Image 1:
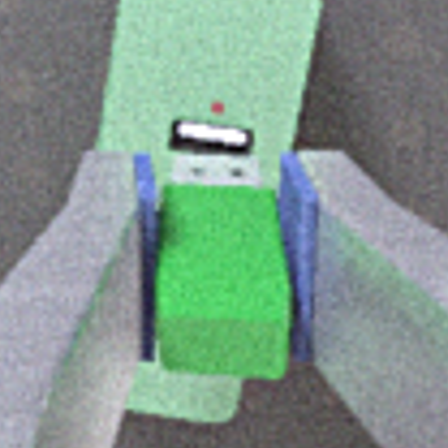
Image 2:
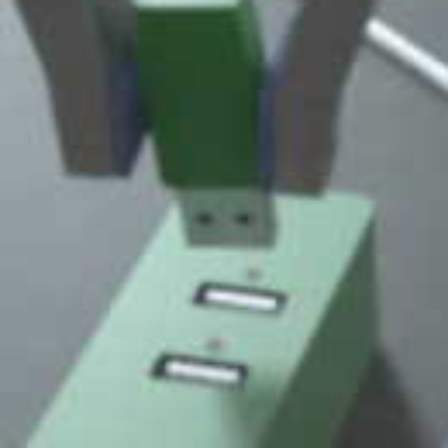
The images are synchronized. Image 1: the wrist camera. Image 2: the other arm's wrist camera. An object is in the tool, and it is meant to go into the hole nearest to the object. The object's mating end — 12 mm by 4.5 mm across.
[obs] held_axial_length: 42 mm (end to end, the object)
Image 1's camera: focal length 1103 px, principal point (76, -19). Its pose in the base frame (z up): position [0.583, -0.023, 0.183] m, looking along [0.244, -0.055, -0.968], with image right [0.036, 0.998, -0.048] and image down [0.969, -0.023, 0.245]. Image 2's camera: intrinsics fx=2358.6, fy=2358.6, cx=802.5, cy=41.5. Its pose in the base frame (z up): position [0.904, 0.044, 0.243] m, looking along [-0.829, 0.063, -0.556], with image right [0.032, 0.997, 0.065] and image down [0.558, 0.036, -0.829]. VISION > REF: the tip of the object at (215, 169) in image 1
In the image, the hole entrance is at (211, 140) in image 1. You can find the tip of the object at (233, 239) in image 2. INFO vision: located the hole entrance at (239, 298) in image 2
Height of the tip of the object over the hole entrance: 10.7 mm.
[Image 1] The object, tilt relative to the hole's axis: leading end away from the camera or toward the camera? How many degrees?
toward, 2°
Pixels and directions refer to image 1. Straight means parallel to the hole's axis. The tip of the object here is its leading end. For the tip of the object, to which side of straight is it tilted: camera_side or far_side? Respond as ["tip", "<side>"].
["tip", "camera_side"]
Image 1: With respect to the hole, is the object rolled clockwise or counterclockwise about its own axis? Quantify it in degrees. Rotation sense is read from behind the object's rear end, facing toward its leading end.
counterclockwise, 8°
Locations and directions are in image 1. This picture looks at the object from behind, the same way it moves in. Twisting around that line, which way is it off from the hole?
Counterclockwise.
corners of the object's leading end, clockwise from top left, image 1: (174, 153), (259, 156), (257, 185), (173, 181)
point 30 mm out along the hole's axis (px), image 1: (227, 232)
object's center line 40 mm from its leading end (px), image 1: (223, 335)
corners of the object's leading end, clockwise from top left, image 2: (193, 227), (280, 228), (274, 250), (186, 249)
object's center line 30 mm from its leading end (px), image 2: (202, 64)
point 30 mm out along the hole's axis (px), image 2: (223, 125)
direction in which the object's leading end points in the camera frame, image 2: [-0.01, 0.80, 0.60]
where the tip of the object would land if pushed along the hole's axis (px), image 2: (238, 298)
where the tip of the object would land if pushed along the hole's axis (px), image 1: (210, 140)
